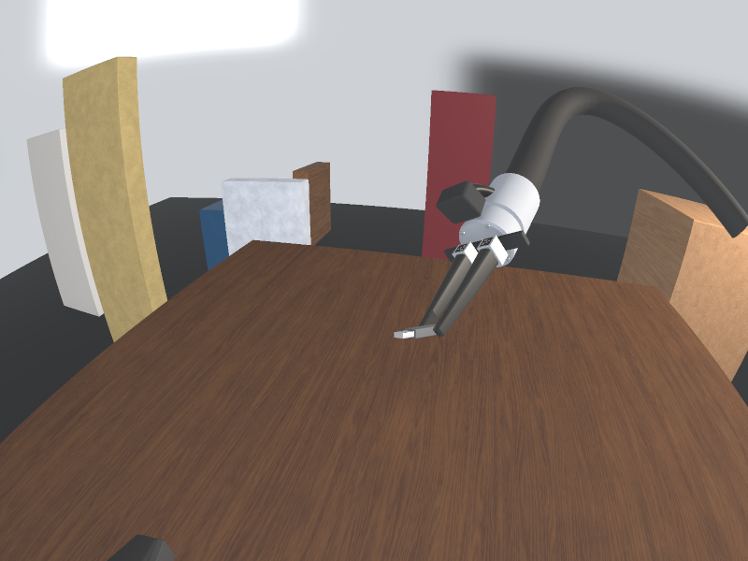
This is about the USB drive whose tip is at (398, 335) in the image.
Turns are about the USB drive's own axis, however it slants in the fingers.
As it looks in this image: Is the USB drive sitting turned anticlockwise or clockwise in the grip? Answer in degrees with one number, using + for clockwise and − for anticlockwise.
4.6
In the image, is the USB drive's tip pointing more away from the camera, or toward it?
Toward
